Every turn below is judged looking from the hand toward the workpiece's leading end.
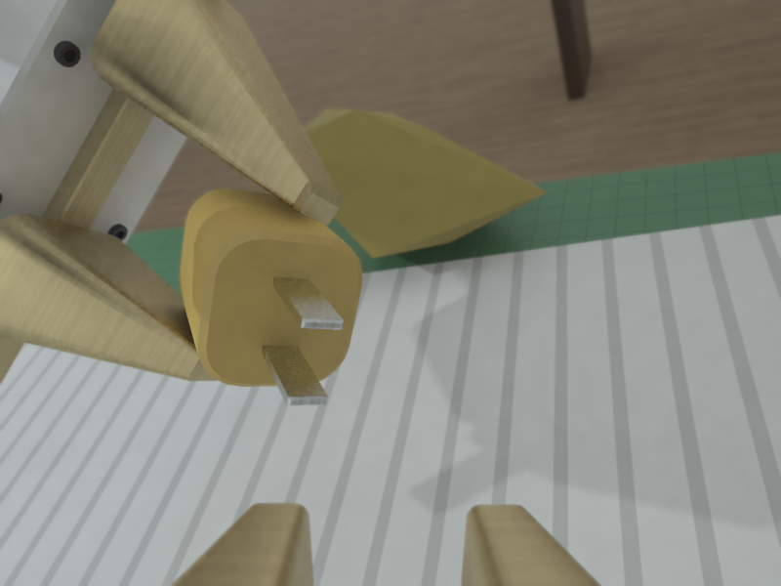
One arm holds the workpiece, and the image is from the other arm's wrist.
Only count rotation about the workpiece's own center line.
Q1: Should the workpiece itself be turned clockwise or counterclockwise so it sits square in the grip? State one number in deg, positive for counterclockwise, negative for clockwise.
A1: +22.5

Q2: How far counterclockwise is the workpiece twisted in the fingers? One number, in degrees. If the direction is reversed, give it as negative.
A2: -22.5
